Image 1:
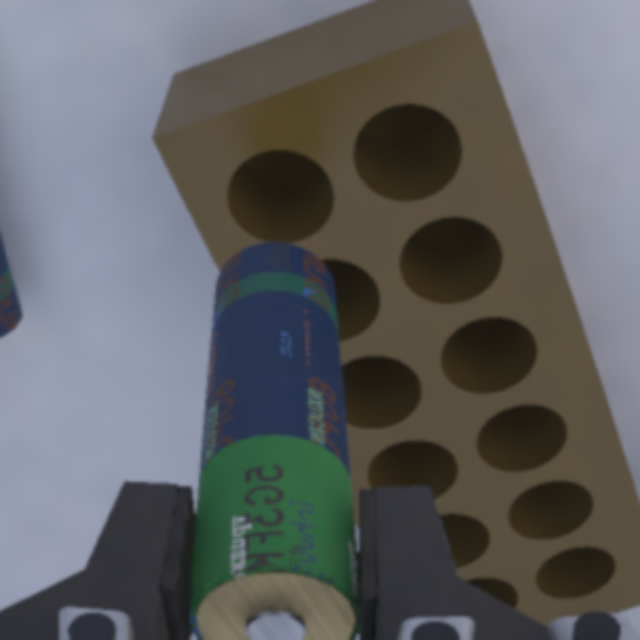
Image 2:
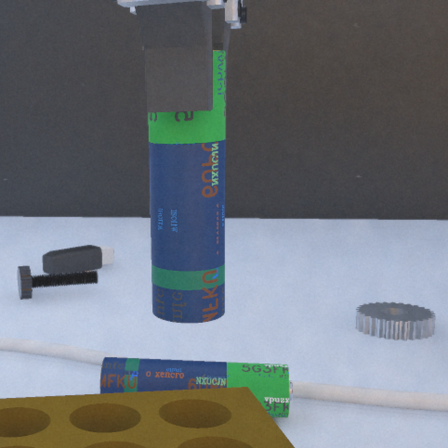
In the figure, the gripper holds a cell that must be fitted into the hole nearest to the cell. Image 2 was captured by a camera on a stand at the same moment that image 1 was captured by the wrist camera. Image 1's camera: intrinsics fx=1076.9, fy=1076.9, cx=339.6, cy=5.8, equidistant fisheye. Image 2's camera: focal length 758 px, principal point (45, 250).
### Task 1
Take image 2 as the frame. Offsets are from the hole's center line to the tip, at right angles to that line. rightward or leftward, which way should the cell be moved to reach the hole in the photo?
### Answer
rightward

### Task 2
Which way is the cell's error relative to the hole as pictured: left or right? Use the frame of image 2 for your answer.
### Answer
Left

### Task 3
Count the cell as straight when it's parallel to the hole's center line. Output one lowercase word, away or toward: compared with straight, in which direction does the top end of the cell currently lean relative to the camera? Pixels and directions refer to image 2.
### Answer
toward
